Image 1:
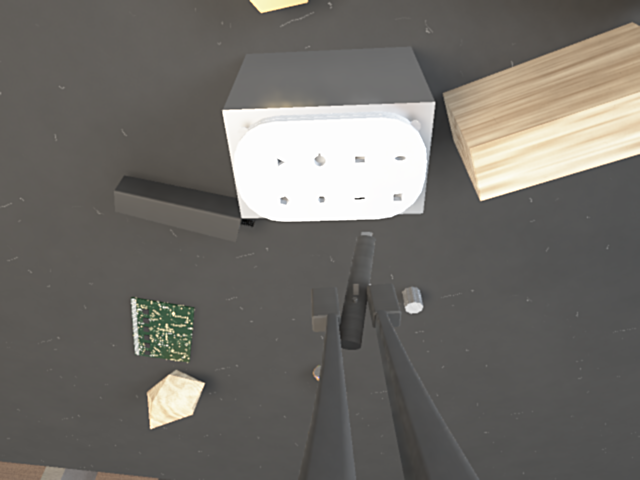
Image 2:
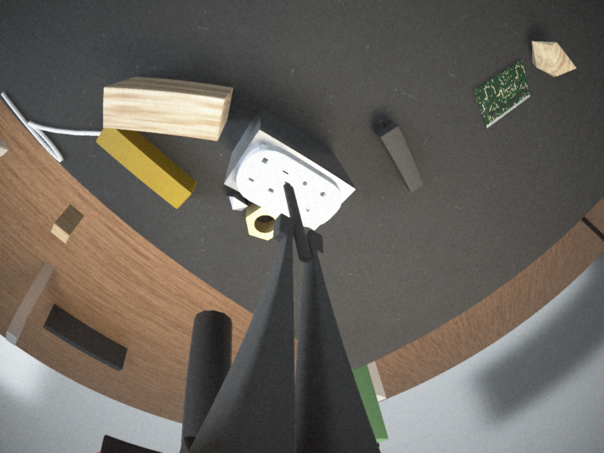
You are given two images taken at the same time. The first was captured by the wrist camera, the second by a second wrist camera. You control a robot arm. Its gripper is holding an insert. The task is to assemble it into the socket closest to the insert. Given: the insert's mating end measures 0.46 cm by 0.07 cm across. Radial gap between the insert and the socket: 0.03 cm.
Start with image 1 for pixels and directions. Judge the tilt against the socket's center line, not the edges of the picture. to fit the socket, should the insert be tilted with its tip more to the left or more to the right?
left

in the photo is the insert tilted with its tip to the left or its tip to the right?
right

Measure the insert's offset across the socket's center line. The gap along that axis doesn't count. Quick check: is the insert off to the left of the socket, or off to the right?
It's off to the right.

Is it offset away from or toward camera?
Away
